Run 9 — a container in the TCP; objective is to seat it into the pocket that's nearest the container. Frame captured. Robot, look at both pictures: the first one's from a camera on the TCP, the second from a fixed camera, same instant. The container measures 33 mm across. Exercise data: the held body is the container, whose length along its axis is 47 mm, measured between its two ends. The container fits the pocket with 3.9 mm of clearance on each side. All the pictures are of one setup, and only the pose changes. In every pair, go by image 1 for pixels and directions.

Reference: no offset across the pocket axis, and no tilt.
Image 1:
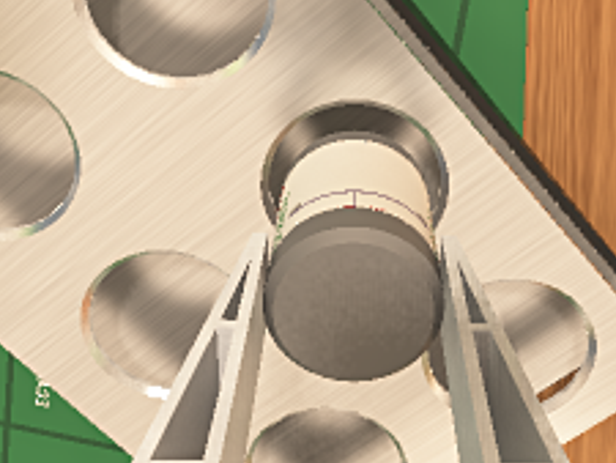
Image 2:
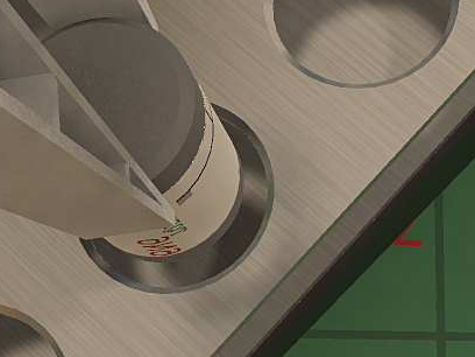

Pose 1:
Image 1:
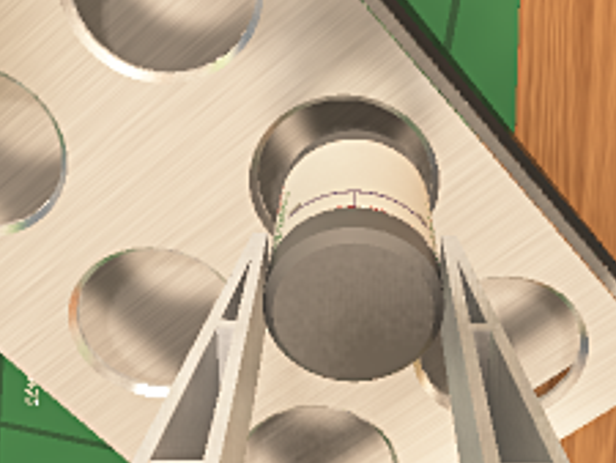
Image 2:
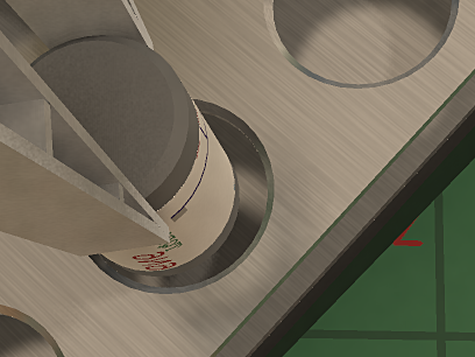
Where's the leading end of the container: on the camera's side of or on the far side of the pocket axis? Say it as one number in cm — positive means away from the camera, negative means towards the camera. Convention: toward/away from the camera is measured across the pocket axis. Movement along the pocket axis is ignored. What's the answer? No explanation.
0.1
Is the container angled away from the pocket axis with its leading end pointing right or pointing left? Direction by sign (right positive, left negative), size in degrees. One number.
0.0
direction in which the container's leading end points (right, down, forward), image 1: [0.01, -0.36, 0.93]

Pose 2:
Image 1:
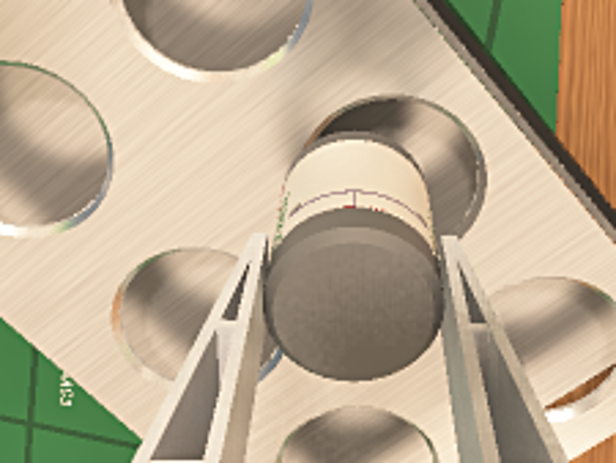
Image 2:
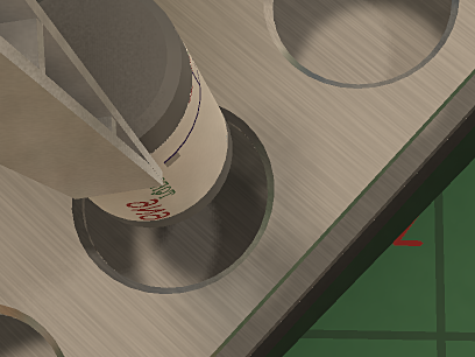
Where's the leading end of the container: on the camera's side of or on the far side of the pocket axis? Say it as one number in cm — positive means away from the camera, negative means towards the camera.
0.2
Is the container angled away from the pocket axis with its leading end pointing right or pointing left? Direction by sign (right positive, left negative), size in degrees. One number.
0.0
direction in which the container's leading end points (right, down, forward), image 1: [0.01, -0.36, 0.93]

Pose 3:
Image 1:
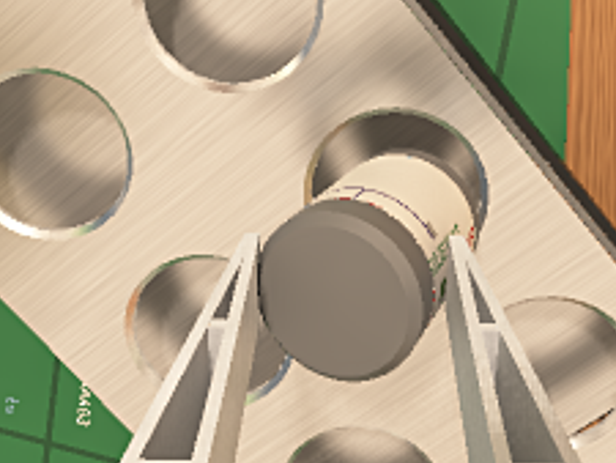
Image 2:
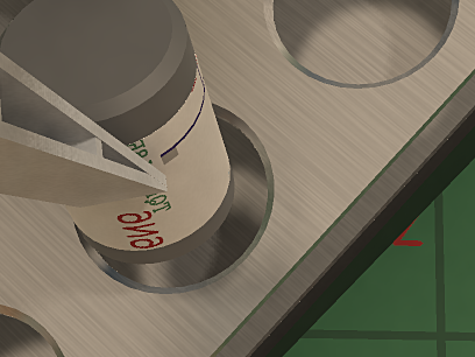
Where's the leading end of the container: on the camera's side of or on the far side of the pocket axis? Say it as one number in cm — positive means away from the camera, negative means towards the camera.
0.1
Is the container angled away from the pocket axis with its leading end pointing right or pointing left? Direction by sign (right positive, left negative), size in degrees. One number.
17.2
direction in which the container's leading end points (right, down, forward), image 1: [0.37, -0.21, 0.91]
